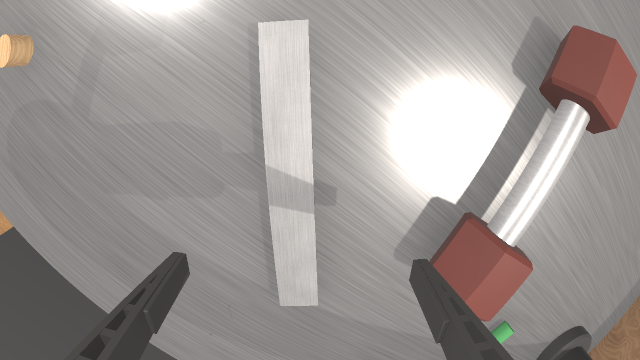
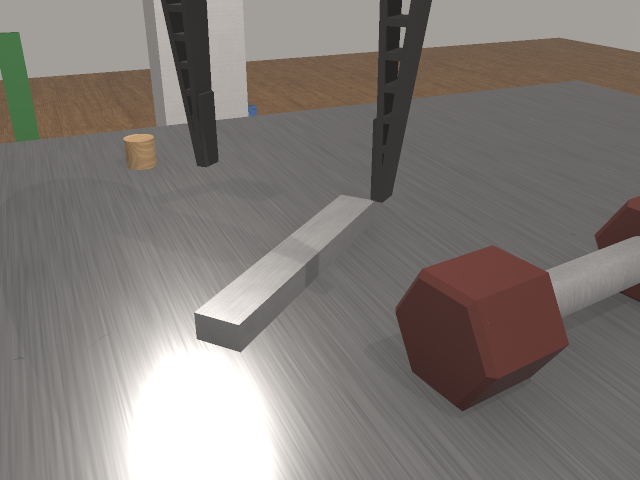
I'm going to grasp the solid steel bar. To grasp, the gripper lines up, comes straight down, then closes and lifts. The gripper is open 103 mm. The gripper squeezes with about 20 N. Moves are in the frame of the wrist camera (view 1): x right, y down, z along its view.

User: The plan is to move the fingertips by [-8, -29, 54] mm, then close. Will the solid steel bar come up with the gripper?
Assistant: Yes

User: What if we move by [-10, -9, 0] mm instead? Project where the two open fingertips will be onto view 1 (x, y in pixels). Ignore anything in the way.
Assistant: [167, 244] and [389, 252]

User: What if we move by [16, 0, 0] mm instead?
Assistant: [220, 266] and [442, 267]

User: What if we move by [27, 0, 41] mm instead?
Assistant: [260, 247] and [433, 248]
